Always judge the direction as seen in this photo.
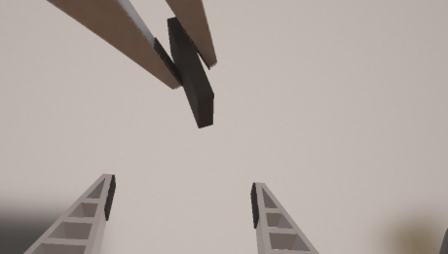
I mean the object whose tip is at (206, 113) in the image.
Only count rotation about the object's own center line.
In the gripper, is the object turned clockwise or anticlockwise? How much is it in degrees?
25 deg clockwise
